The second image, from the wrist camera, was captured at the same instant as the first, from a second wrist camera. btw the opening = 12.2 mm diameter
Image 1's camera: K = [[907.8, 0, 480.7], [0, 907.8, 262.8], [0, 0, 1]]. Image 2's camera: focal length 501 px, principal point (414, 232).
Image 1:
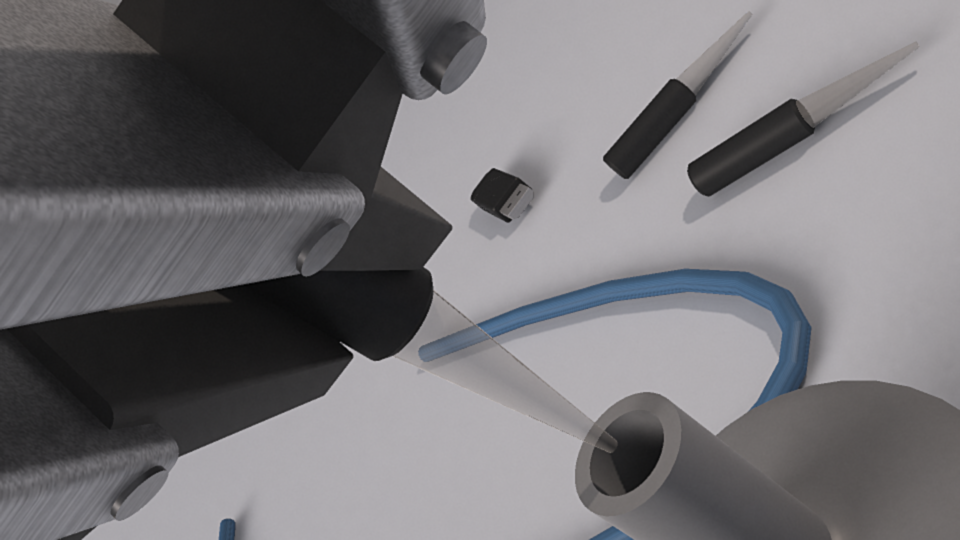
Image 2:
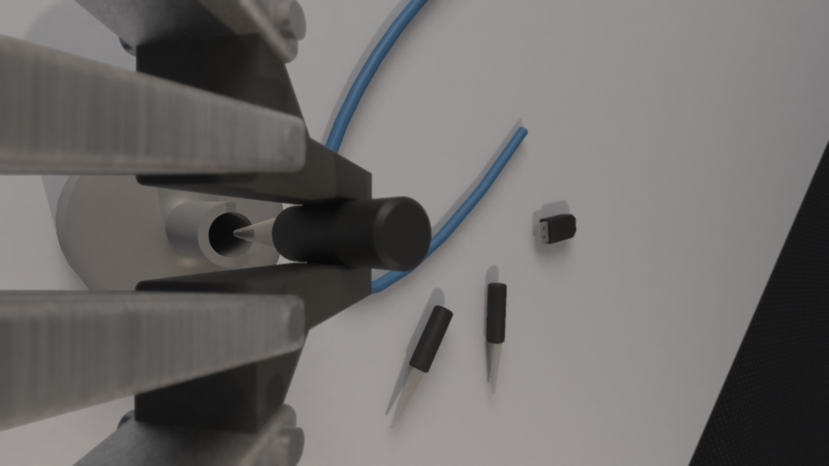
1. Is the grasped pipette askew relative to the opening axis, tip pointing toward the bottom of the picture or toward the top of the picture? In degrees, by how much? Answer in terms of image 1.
up, 3°

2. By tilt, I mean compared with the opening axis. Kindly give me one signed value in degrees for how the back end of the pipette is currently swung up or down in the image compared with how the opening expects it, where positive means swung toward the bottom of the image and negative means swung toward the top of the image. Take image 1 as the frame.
+3°

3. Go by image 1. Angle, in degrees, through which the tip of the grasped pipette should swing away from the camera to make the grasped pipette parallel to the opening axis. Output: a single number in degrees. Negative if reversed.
3

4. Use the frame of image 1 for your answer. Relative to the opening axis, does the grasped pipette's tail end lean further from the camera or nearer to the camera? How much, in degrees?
further, 3°

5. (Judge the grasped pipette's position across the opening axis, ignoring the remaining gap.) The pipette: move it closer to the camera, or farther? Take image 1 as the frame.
Closer

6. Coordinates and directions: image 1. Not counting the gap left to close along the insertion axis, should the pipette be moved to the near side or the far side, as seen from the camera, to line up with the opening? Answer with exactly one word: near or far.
near

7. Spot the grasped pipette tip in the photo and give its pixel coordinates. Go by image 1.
(612, 446)

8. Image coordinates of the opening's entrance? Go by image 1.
(625, 452)

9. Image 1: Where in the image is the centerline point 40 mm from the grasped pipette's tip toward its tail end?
(358, 289)

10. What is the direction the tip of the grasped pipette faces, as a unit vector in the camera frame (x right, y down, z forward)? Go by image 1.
[0.76, 0.51, 0.40]

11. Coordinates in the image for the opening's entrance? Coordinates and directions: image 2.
(232, 234)

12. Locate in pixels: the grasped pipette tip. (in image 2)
(236, 233)

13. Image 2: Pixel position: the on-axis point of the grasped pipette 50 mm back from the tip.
(337, 233)

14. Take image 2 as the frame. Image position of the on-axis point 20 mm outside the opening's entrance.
(261, 240)

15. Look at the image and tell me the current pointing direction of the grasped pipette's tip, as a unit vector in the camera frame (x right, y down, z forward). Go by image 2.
[-0.65, 0.00, 0.76]

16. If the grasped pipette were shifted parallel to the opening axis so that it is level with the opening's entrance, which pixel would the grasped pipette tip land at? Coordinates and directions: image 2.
(233, 232)

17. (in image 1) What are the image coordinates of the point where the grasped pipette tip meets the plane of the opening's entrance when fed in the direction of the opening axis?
(621, 452)
